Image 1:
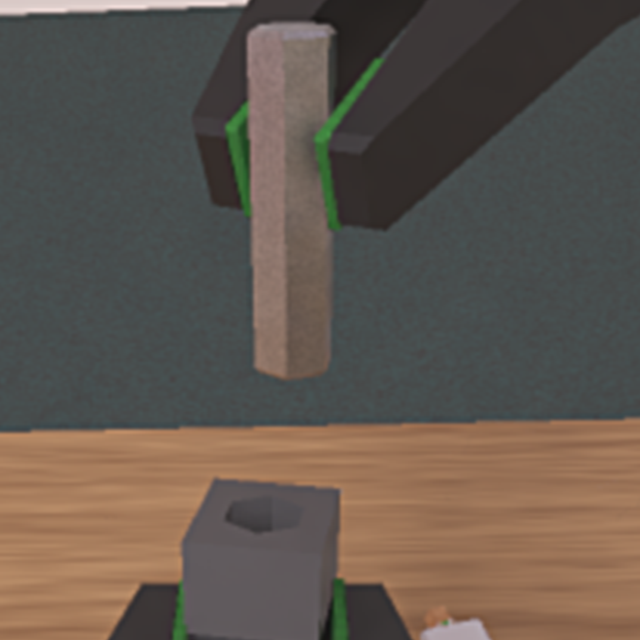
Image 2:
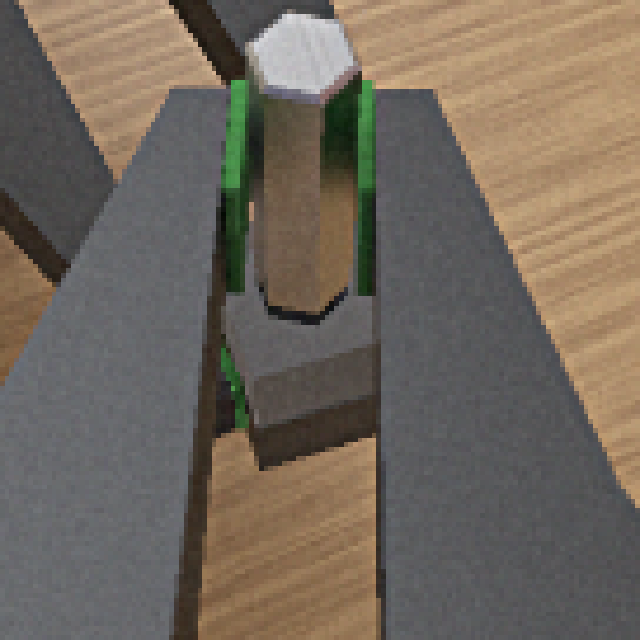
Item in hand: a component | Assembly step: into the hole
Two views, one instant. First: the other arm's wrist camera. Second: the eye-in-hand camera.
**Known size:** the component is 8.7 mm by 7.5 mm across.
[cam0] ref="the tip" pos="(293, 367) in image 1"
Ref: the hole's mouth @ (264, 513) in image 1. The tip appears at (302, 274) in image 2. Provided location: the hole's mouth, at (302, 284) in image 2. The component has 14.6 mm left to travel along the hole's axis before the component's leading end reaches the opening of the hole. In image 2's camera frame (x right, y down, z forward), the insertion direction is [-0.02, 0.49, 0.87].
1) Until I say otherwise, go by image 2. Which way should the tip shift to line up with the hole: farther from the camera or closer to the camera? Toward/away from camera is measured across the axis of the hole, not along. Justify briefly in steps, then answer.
Image 2: tip at (302, 274), hole at (302, 284)
Image 1: tip at (293, 367), hole at (264, 513)
Let g be the gap along the axis, d the offset away from image 2's camera, and s the offset to the right in image 2
s ≈ 0.0 mm
In image 2 it looks 0.8 mm out along the axis: 0.46 g + 0.89 d = 0.8
In image 1 it looks 15.7 mm out along the axis: 0.9 g - 0.39 d + 0.21 s = 15.7
Solving: g = 14.6 mm, d = -6.6 mm
Final answer: farther

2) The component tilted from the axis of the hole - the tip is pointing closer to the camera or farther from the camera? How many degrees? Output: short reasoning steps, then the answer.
If it were straight, the component would be seen about 28° from end-on
It's seen about 29° from end-on
Its tail end leans 29 - 28 = 1° farther from the camera, so its tip points closer to the camera
Final answer: closer, 1 deg

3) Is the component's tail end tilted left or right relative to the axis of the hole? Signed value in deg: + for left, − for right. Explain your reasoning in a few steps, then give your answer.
Tip at (302, 274)
30 mm back along its center line: (303, 72)
If it were straight, that would be at (299, 80)
The difference has a component of 3.9 px right
At about 13.78 px/mm, that's 3.9 / 13.78 = 0.3 mm
Its tail end leans asin(0.3 / 30) = 1° that way, so its tip points left
Final answer: -1

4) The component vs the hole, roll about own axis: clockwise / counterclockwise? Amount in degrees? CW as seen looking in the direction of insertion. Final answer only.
clockwise, 1 deg

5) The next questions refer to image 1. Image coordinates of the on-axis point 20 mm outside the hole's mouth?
(264, 335)

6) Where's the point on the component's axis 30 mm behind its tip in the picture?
(291, 56)

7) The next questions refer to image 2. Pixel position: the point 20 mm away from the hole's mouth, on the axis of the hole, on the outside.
(300, 176)

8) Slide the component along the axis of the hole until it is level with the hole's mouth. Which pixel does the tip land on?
(302, 346)

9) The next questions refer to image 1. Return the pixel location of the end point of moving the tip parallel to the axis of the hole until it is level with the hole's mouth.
(291, 490)

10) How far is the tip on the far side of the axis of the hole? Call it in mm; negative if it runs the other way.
+6.0
